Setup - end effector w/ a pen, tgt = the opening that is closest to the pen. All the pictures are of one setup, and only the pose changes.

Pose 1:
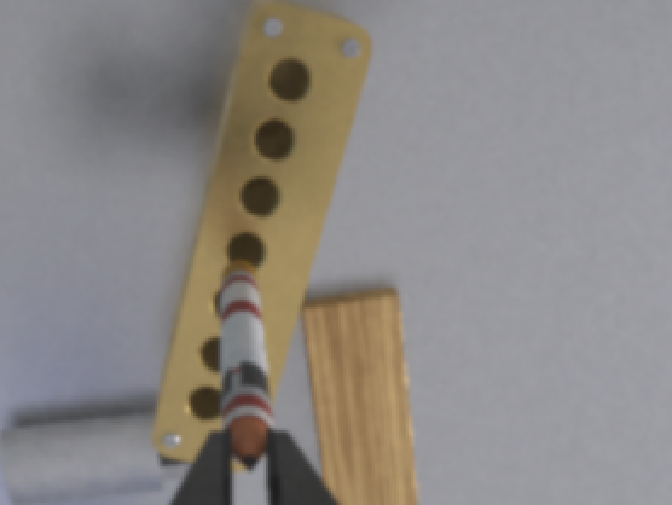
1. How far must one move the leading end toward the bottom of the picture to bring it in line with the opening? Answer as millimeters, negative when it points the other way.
-3.7
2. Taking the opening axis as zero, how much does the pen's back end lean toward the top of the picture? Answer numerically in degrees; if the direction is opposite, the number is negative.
0
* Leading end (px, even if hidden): [239, 276]
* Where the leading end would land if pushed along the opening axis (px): [238, 266]

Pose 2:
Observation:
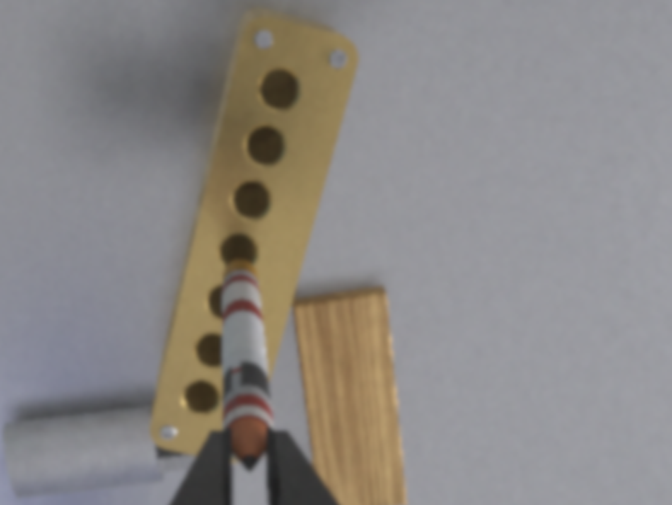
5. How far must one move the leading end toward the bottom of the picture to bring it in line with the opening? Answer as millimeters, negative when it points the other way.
0.0
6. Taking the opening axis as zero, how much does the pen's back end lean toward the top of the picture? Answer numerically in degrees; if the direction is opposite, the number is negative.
0
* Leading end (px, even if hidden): [239, 276]
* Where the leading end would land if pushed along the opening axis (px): [238, 252]

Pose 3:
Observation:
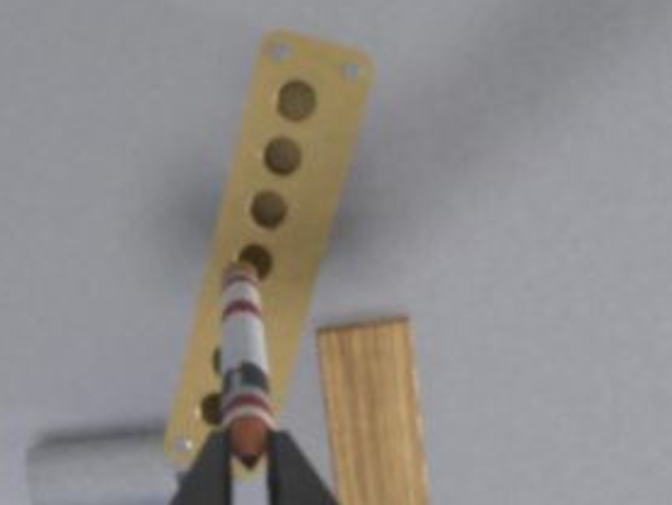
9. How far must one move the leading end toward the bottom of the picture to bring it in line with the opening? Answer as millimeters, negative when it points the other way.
-0.1
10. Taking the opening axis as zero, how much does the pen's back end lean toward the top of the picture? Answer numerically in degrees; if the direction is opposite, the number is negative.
-7
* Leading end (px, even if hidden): [239, 276]
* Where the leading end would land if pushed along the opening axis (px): [245, 262]
